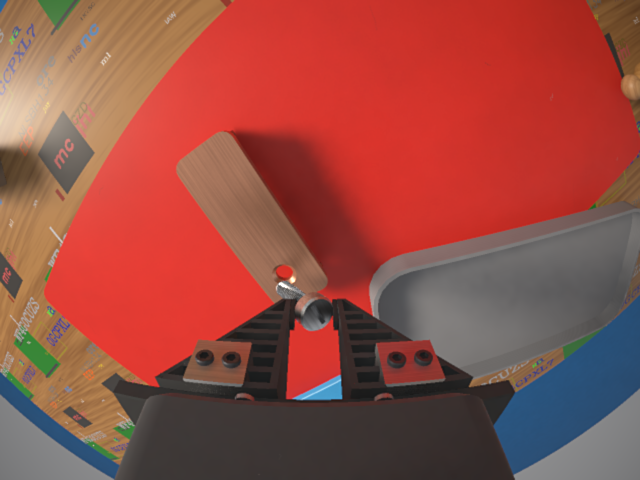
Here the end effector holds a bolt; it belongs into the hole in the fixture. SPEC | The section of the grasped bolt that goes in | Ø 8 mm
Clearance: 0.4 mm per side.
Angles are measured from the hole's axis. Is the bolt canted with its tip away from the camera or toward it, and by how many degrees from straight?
Tip away from the camera, 18°

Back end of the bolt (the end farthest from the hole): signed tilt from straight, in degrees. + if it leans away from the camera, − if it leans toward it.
-18°

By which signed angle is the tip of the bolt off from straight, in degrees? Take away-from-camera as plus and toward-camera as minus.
+18°

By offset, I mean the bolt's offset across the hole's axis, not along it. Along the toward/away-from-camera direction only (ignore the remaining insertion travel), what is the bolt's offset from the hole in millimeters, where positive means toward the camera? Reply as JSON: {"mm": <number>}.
{"mm": -2}

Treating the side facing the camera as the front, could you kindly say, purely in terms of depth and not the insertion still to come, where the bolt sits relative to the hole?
Behind it

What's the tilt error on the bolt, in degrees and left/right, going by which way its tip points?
27° left
